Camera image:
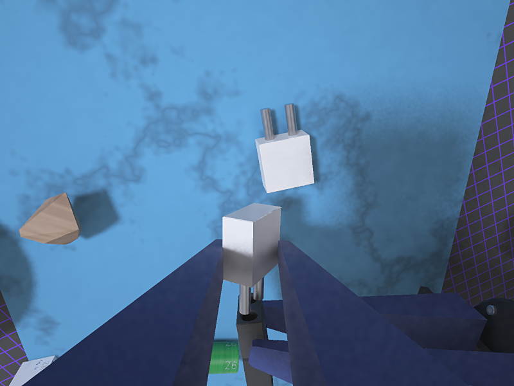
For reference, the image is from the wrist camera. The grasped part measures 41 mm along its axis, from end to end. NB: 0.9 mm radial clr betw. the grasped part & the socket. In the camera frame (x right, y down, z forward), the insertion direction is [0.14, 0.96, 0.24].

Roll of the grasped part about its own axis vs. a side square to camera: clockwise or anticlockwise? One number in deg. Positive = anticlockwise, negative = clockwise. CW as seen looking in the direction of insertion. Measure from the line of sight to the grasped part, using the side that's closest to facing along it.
-28

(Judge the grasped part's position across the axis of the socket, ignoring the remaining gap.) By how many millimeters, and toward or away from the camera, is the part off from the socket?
2.2 mm toward the camera.

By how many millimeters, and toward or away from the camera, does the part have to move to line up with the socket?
2.2 mm away from the camera.

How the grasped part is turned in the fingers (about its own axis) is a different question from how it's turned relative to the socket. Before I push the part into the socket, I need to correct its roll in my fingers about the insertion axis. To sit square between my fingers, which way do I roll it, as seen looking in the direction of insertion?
Counterclockwise

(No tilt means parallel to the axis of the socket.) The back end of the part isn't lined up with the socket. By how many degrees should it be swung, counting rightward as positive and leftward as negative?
-9°

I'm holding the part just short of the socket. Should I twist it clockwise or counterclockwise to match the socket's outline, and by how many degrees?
Counterclockwise, 28 degrees.

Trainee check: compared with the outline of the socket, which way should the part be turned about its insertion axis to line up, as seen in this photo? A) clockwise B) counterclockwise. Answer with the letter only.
B
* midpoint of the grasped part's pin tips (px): (251, 304)
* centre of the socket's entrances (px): (249, 306)
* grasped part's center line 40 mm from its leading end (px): (253, 213)
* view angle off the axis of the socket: 57 degrees
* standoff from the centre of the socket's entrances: 2.4 mm
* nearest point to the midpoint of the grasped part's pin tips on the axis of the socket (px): (248, 301)
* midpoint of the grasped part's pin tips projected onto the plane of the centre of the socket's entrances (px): (252, 309)
